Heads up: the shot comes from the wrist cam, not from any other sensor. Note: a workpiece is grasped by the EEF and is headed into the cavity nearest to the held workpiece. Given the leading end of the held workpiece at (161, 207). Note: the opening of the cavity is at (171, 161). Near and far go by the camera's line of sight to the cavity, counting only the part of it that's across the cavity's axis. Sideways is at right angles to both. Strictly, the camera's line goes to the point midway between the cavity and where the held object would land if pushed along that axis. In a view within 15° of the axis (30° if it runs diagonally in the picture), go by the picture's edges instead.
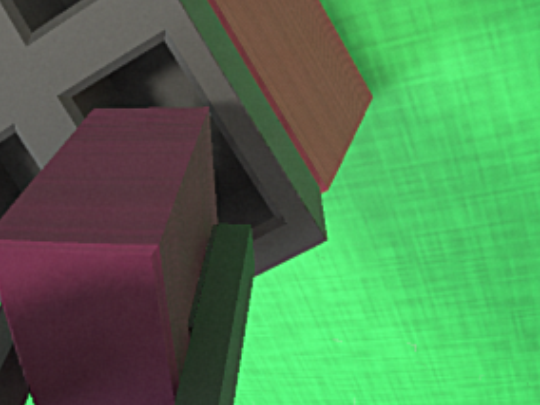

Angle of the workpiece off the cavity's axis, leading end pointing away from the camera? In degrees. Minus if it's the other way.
-3

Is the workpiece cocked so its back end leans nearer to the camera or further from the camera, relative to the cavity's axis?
further

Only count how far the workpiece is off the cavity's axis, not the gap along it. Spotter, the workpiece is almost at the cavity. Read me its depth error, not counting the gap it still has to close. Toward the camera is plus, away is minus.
-8.1 mm

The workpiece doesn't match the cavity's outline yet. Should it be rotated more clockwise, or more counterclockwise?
It should be rotated more counterclockwise.

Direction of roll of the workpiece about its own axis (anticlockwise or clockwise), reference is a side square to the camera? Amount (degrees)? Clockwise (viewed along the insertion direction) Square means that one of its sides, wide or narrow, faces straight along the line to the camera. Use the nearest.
25° anticlockwise
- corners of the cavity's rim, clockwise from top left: (68, 99), (162, 41), (275, 220), (182, 267)
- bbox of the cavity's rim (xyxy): [68, 41, 275, 267]
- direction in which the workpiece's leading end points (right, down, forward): [-0.02, -0.28, 0.96]
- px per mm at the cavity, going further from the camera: 4.2
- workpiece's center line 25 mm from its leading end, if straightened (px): (139, 263)
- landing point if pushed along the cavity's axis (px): (166, 195)
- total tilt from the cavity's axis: 3°
